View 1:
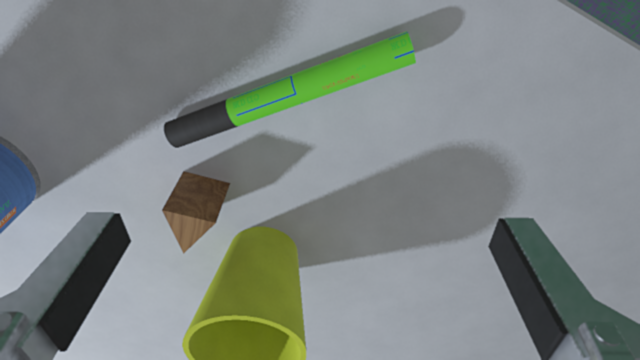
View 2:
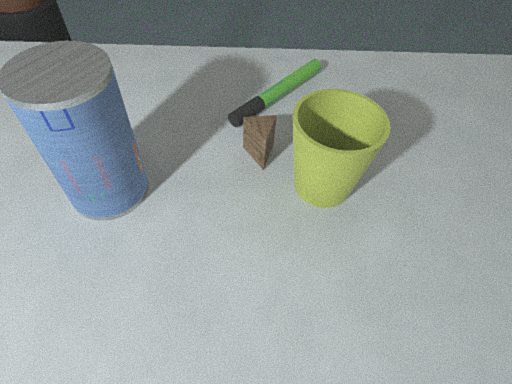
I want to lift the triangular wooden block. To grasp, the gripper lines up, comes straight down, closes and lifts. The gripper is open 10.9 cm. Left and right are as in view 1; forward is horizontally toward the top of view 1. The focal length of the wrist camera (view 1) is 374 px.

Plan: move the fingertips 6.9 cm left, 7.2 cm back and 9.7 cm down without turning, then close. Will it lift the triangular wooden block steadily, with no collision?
Yes.

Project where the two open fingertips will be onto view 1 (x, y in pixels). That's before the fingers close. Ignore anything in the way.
(120, 202) and (294, 204)

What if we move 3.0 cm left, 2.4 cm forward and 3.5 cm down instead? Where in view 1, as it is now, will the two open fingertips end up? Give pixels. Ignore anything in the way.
(61, 103) and (384, 106)

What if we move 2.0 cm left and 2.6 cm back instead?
(92, 282) and (412, 287)

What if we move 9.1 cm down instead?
(206, 100) and (427, 102)

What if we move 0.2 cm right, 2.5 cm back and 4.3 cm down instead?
(191, 200) and (445, 203)

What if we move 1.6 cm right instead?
(179, 227) and (546, 232)

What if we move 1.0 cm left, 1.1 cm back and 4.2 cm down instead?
(154, 175) and (422, 178)
